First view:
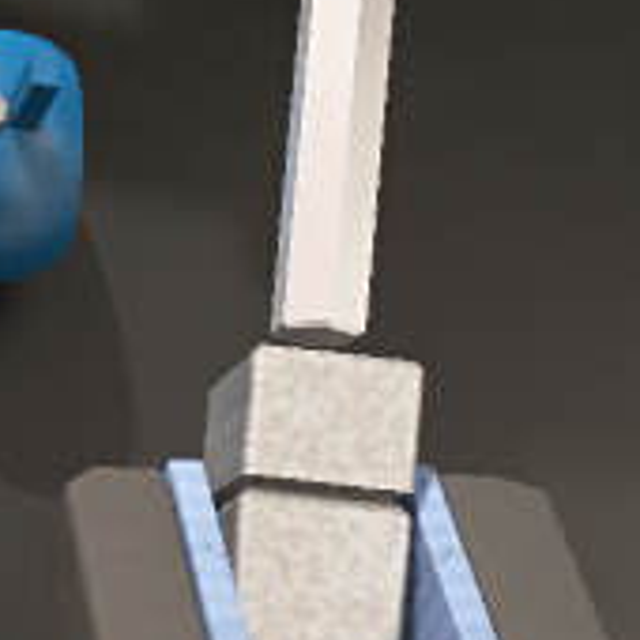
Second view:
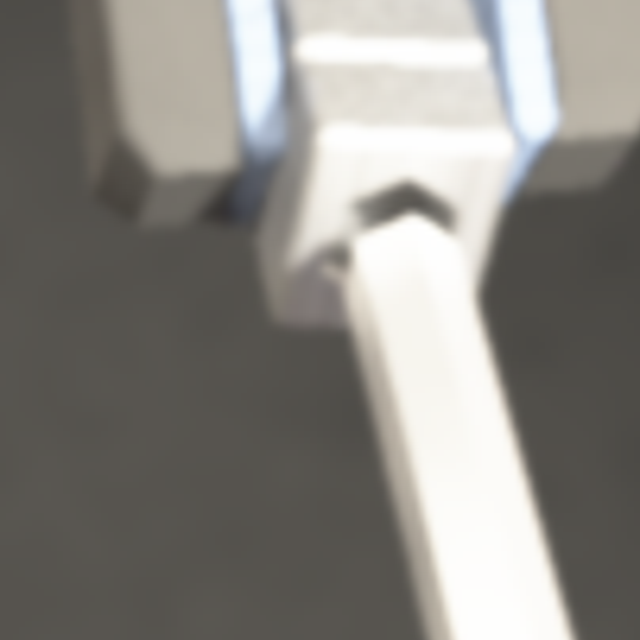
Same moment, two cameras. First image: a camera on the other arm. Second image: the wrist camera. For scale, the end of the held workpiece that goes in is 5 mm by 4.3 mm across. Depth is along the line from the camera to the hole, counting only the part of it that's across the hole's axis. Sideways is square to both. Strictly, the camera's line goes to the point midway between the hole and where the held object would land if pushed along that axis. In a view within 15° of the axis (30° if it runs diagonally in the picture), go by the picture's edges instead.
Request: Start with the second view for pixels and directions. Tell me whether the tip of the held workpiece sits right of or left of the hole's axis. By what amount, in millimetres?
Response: 0.0 mm

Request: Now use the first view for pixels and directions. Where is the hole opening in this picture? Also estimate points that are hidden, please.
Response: (313, 374)

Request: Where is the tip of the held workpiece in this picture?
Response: (316, 337)

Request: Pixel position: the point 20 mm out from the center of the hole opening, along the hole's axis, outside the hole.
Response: (344, 25)

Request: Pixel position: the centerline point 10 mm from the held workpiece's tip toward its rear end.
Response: (332, 162)

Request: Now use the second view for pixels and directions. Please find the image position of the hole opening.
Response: (392, 240)

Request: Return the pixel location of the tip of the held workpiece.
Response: (399, 265)

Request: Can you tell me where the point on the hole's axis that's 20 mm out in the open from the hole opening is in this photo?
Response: (461, 501)

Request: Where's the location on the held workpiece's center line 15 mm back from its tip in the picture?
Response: (450, 459)

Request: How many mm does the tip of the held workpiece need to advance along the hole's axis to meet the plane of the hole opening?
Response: 2.1 mm

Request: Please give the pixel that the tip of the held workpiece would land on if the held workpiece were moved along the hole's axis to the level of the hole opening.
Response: (392, 240)

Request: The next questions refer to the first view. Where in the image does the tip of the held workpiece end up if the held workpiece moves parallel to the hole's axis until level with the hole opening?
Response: (313, 374)
